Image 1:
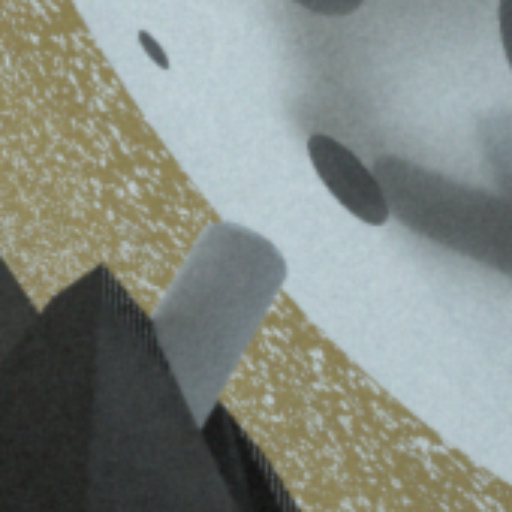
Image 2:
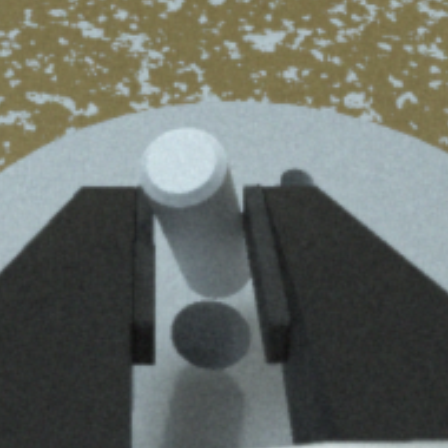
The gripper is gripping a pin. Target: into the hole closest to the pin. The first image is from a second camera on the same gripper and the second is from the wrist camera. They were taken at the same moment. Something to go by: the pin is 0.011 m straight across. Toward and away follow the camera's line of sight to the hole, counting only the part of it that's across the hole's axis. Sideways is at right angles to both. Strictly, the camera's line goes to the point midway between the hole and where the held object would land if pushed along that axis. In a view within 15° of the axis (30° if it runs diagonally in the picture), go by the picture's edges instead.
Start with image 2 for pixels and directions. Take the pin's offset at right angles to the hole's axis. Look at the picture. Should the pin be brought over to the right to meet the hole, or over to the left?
right
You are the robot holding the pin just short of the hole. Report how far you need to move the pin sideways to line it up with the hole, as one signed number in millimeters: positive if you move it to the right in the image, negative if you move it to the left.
+2 mm
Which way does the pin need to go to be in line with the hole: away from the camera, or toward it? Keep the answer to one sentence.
It needs to go toward the camera.
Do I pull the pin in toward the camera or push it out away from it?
Pull it in toward the camera, 4 mm.
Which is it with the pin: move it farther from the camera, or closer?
Move it closer to the camera, 4 mm.
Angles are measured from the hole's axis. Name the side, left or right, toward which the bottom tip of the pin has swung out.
right
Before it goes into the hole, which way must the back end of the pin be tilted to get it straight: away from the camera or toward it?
The back end must be tilted 15° away from the camera.
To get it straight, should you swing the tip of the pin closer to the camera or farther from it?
closer
